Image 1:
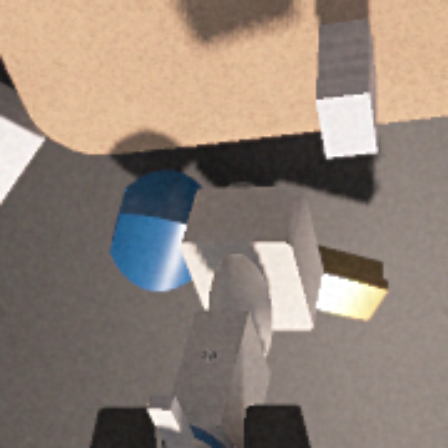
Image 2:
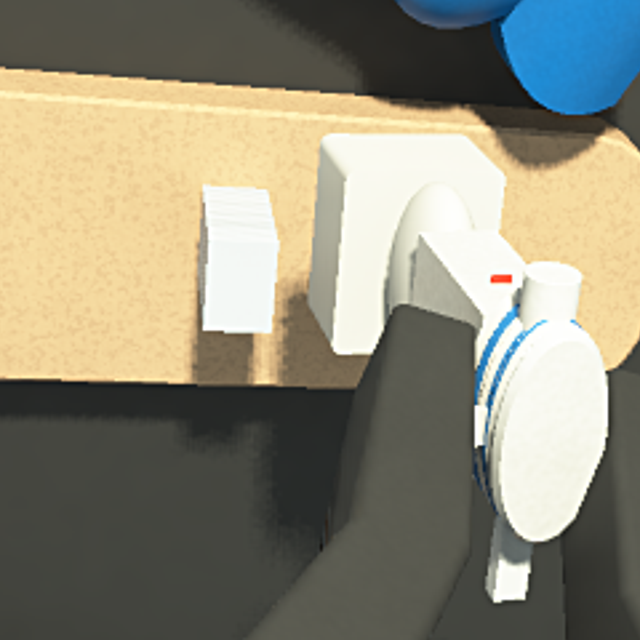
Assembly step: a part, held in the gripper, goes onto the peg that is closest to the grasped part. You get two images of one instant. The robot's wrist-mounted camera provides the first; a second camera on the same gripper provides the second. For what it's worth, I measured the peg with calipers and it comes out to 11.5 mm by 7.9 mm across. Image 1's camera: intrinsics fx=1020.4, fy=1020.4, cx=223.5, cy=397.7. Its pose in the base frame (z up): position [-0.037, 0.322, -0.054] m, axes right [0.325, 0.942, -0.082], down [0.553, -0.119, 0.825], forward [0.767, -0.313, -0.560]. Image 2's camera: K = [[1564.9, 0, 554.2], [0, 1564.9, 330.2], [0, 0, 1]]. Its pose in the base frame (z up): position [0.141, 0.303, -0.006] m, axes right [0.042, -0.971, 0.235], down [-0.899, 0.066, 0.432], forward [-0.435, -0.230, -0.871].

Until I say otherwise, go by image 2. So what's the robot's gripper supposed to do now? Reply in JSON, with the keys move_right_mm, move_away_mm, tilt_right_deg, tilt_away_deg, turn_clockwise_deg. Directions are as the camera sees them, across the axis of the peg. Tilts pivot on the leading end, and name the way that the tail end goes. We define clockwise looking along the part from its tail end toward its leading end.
{"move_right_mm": -18.0, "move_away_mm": 7.1, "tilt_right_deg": -7, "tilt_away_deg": -2, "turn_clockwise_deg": 1}
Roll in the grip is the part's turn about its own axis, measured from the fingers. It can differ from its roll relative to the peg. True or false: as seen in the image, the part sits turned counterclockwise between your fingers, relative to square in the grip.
True
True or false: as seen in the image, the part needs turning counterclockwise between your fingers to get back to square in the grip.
False
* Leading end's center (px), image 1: (262, 232)
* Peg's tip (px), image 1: (347, 126)
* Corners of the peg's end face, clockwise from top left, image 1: (315, 99), (369, 93), (377, 152), (326, 158)
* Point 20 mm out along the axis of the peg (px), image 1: (345, 222)
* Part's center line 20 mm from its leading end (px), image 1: (237, 332)
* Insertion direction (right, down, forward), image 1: [0.08, -0.82, 0.56]
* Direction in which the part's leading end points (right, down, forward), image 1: [0.21, -0.83, 0.52]
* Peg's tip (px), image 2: (240, 287)
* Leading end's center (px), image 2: (388, 222)
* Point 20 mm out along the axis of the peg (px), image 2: (252, 364)
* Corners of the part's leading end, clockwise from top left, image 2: (319, 132), (471, 134), (452, 305), (306, 310)
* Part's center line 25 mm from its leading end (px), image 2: (459, 316)
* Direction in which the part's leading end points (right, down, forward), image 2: [-0.36, -0.42, 0.83]
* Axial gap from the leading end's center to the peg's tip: 8.4 mm
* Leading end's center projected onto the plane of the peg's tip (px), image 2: (378, 195)
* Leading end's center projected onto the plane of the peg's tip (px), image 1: (265, 195)
